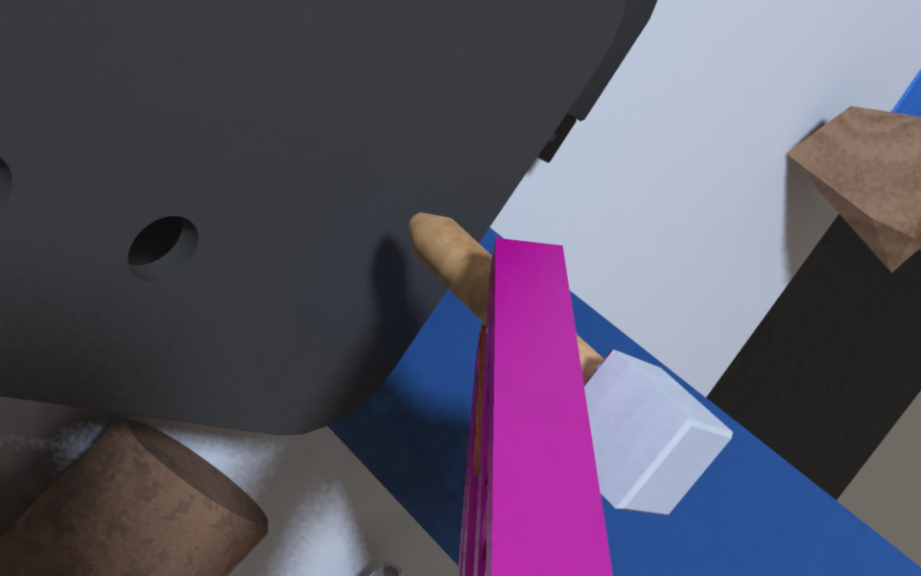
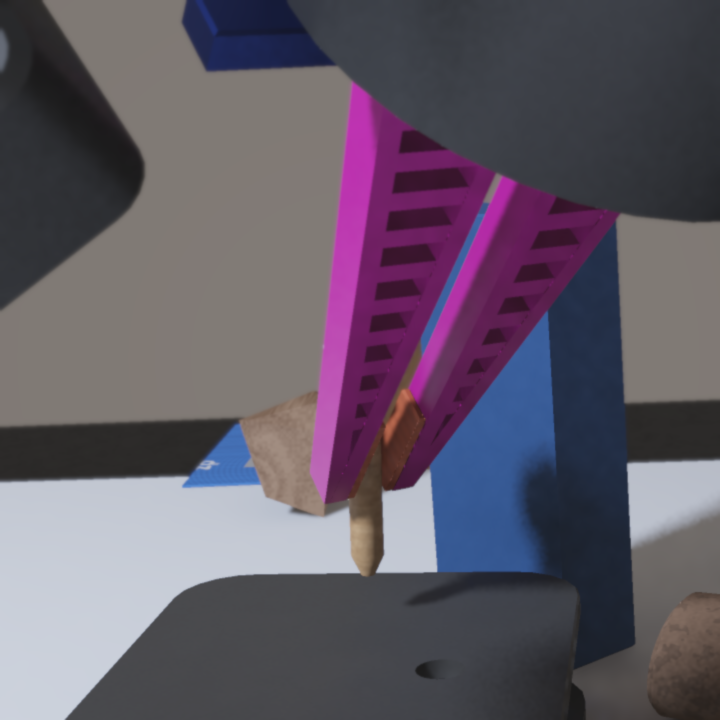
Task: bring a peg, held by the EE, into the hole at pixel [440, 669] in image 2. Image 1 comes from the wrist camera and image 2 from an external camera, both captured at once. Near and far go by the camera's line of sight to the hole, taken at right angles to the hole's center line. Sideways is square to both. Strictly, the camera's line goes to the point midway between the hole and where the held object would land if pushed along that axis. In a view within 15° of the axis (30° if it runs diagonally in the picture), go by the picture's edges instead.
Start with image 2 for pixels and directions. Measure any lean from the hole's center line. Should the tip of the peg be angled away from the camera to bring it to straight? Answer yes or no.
no
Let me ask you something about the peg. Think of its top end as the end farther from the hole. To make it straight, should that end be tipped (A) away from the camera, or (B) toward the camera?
A
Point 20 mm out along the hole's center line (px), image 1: [262, 354]
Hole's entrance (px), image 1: [163, 249]
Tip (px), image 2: [368, 573]
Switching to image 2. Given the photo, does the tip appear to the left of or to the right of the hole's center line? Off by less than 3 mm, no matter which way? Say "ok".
Left
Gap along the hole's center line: 9 mm
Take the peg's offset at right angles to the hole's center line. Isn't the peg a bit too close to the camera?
No
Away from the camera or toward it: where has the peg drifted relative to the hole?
Away from it
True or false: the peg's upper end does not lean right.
false
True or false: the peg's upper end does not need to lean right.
true
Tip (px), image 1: [417, 222]
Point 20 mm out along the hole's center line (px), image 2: [432, 555]
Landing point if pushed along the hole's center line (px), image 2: [371, 618]
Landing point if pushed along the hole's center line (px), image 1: [374, 186]
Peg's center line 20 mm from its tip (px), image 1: [521, 321]
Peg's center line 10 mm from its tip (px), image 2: [366, 522]
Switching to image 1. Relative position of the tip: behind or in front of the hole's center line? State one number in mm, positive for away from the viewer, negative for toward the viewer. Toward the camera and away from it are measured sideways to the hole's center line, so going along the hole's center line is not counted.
18
